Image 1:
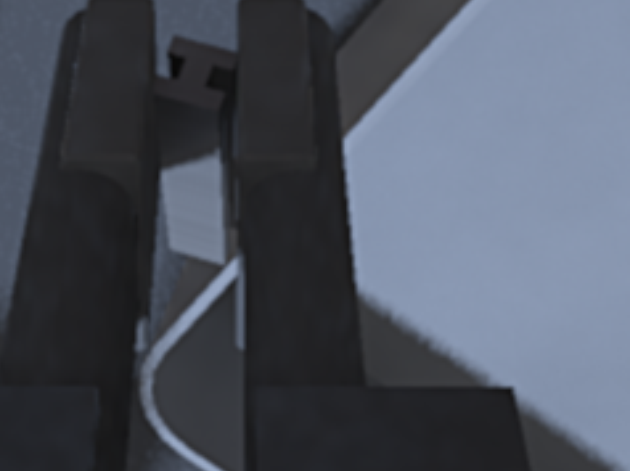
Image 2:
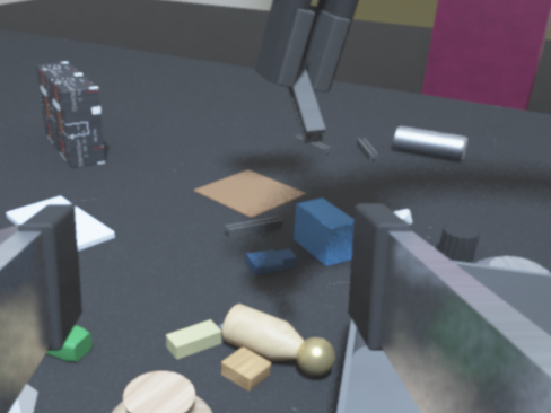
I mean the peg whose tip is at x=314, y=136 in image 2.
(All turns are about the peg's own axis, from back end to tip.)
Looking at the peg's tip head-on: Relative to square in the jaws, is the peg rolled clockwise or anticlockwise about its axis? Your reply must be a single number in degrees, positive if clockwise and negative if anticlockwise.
-17.4
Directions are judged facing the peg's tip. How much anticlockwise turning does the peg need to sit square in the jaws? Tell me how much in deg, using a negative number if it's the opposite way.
-17.4
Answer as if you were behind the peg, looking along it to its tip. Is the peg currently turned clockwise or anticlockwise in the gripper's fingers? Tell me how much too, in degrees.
17.4 degrees clockwise
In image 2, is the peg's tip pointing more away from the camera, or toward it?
Toward
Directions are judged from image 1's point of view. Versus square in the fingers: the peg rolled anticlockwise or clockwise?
Clockwise
